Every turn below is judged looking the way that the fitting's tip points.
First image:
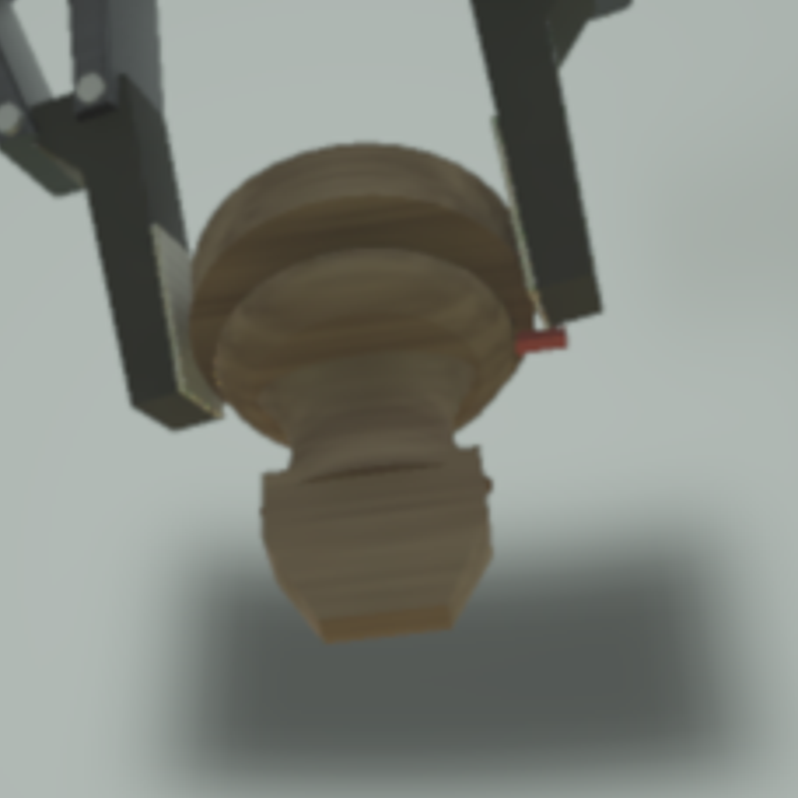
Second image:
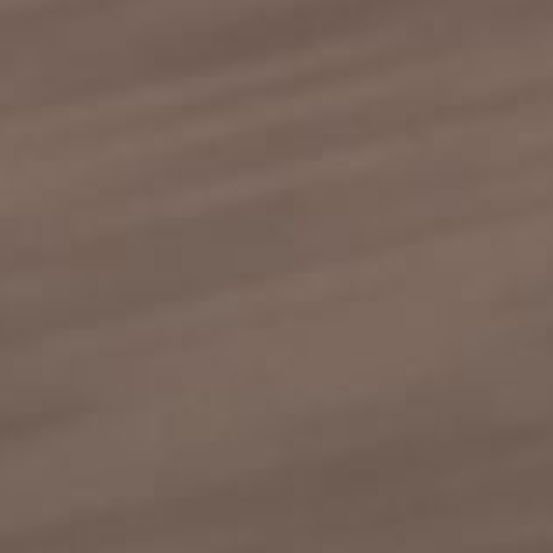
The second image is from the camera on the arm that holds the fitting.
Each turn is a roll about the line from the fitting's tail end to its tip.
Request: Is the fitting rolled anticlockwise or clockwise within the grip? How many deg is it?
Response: anticlockwise, 11°
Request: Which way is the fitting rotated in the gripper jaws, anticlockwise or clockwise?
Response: anticlockwise
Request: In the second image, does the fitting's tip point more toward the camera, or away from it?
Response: away
